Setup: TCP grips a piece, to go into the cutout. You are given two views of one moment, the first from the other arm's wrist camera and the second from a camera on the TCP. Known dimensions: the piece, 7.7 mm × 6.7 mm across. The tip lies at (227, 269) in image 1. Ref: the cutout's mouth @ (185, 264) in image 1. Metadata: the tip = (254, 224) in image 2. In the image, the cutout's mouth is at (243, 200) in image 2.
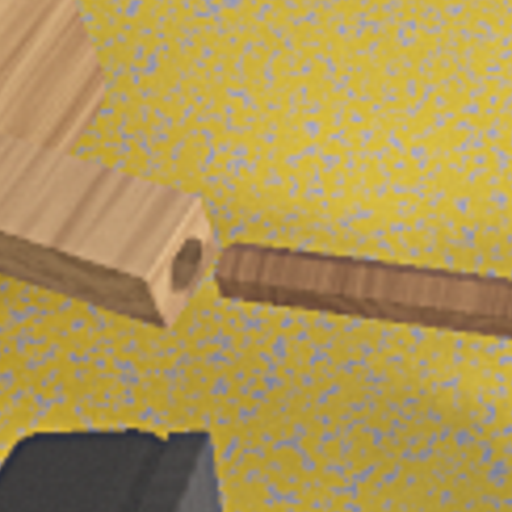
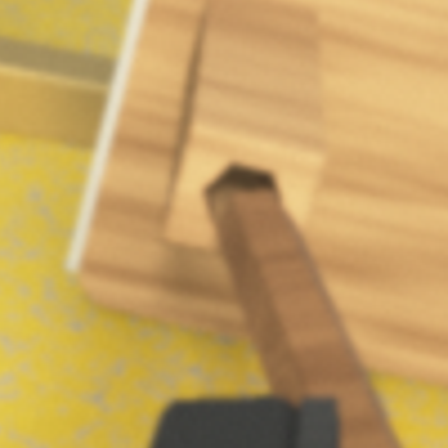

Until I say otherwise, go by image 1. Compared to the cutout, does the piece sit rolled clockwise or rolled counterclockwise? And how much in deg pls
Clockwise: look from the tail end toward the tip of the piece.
Counterclockwise, 19 degrees
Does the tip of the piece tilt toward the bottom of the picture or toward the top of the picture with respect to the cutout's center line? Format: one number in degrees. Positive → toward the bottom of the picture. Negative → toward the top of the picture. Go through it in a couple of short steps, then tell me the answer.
Tip at (227, 269)
30 mm back along its center line: (441, 298)
If it were straight, that would be at (434, 337)
The difference has a component of 38.7 px toward the top of the picture
At about 7.96 px/mm, that's 38.7 / 7.96 = 4.9 mm
Its tail end leans asin(4.9 / 30) = 9° that way, so its tip points toward the bottom of the picture
Answer: 9
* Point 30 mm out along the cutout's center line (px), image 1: (390, 332)
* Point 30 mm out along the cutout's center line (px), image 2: (236, 343)
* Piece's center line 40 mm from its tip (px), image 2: (329, 408)
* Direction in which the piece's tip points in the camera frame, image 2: [-0.22, -0.27, 0.94]
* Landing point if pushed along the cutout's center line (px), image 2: (255, 200)
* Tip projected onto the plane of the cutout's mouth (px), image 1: (189, 256)
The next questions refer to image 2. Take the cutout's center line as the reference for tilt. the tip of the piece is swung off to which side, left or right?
left
